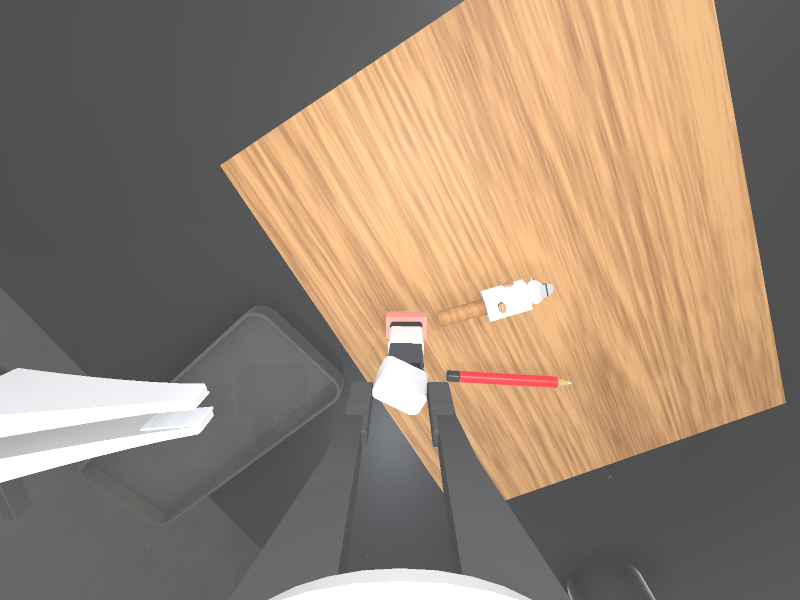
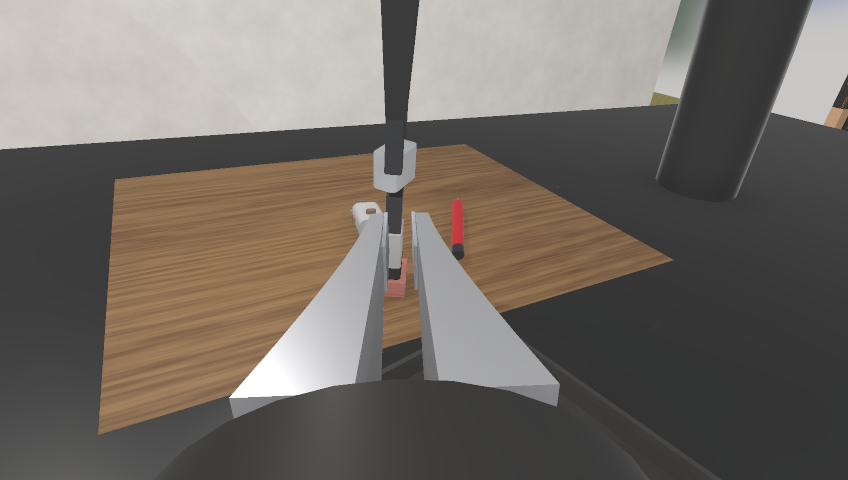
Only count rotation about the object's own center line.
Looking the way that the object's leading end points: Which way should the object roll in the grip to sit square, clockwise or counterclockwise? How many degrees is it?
26 deg counterclockwise
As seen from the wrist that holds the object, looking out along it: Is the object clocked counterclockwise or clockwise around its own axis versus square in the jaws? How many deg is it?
26 deg clockwise
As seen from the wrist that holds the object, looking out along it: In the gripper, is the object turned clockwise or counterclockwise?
Clockwise
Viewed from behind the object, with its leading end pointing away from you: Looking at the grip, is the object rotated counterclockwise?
No
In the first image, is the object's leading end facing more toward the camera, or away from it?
Away
